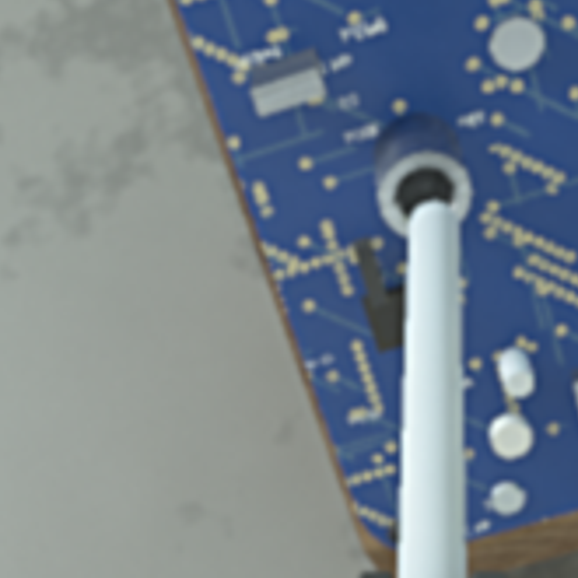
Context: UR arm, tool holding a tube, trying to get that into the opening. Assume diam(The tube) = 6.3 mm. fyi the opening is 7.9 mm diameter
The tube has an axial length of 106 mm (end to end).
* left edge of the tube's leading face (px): (410, 230)

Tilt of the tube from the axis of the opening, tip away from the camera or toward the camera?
away

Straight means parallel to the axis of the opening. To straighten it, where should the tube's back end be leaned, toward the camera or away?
It should be leaned away from the camera.
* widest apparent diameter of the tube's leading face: 49 px
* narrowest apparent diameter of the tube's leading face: 45 px
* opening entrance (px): (425, 196)
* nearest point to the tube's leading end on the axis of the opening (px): (429, 219)

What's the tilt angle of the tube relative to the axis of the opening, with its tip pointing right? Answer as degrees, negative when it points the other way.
+4.8

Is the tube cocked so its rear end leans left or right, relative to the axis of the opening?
left
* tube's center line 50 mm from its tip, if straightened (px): (474, 413)
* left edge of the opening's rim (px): (396, 203)

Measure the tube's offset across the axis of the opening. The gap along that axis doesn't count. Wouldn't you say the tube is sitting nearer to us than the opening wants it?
No

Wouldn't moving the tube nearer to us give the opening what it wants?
Yes
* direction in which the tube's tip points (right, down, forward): [0.09, -0.59, 0.80]
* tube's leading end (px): (434, 225)
